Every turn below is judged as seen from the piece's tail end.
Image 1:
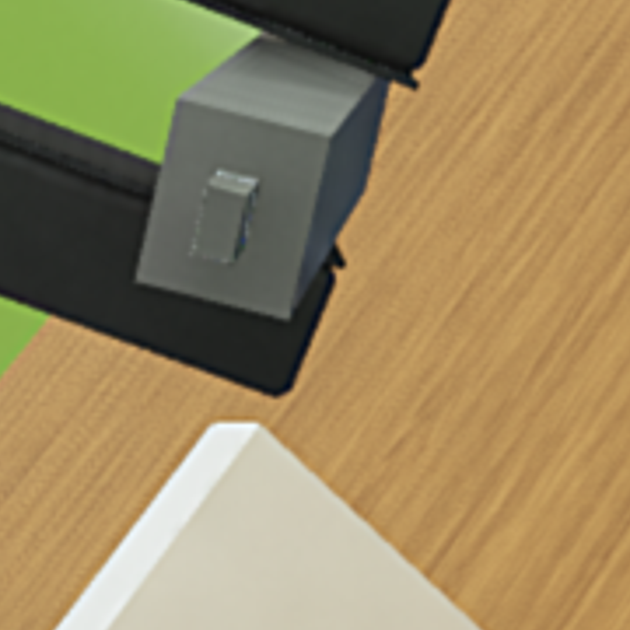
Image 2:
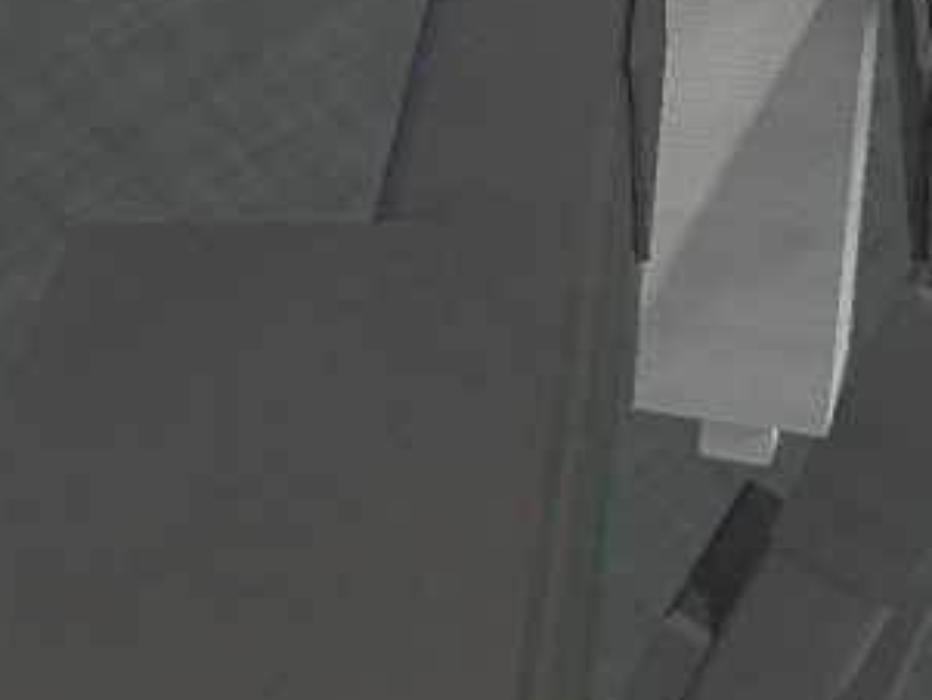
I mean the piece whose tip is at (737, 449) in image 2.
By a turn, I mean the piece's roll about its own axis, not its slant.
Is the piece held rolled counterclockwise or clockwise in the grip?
Clockwise
